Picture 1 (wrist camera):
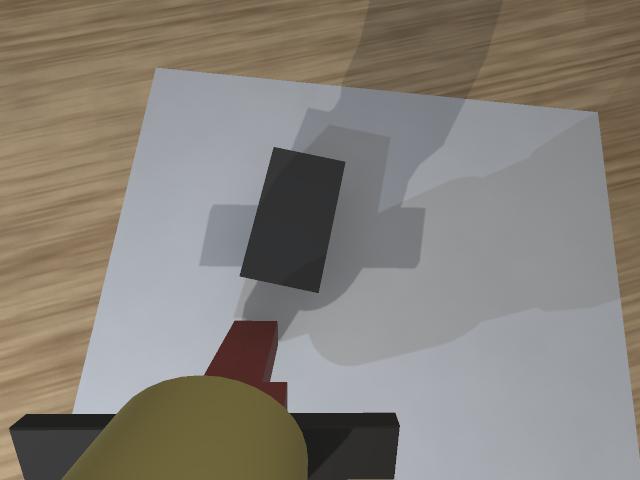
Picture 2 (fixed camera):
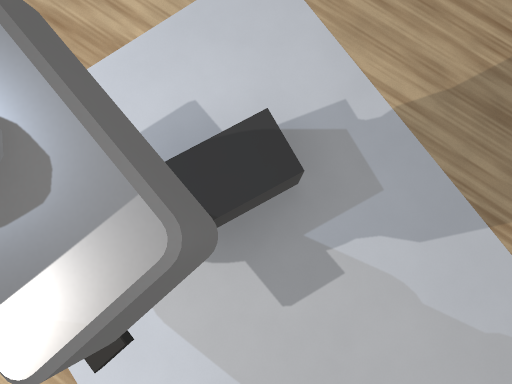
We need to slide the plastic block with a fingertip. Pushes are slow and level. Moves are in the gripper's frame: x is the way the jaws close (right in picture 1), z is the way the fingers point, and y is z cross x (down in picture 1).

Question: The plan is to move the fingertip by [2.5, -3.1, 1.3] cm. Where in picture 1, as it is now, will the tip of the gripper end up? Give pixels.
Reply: [298, 277]

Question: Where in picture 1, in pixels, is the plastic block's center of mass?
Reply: [297, 224]

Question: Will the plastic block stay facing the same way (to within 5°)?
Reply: No.

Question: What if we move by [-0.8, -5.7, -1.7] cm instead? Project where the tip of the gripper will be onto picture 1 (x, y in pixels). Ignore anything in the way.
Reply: [229, 248]
